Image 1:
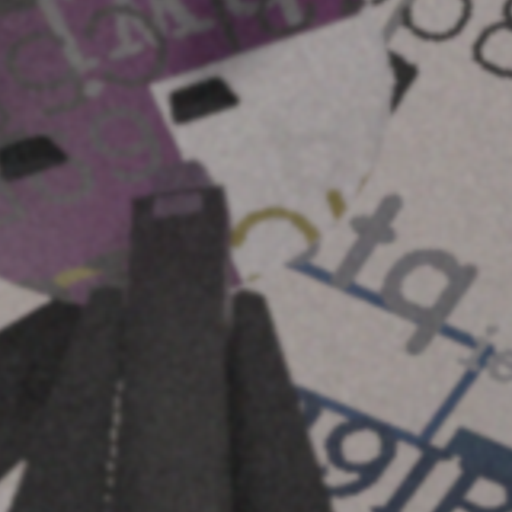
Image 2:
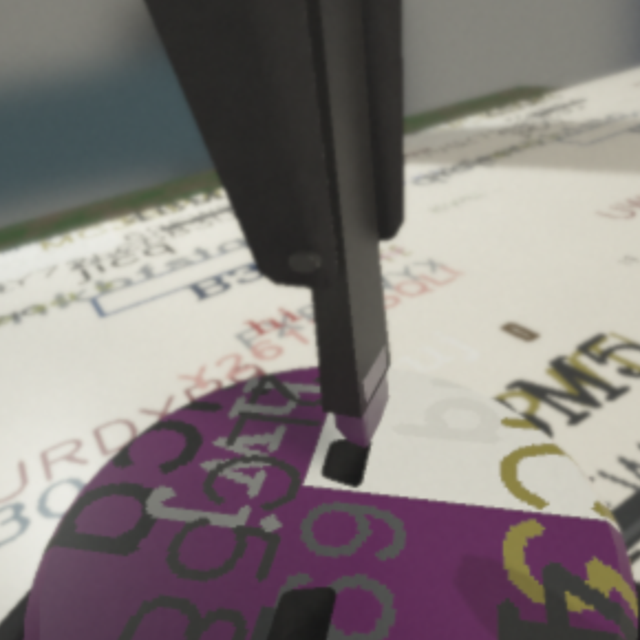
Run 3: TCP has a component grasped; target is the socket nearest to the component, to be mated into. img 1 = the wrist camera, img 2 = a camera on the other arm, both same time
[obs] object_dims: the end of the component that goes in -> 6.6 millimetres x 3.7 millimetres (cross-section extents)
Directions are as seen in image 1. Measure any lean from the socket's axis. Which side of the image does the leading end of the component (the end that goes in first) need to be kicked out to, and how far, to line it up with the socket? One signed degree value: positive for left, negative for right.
2°

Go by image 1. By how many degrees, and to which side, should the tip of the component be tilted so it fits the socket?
2° to the left

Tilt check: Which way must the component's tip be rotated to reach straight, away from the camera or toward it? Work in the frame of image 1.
The tip must be rotated 3° toward the camera.

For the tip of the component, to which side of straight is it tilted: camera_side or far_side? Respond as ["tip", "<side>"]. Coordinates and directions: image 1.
["tip", "far_side"]

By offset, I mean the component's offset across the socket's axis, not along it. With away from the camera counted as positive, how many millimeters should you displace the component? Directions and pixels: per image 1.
-3.2 mm

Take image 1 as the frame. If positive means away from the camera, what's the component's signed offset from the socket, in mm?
+3.2 mm

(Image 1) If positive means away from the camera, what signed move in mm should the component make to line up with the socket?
-3.2 mm

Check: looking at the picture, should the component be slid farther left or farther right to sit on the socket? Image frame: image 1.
Farther right

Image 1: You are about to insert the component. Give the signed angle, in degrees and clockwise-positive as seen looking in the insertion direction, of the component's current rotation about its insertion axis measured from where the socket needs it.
+10°

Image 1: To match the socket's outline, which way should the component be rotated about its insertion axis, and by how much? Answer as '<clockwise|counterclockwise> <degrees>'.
counterclockwise 10
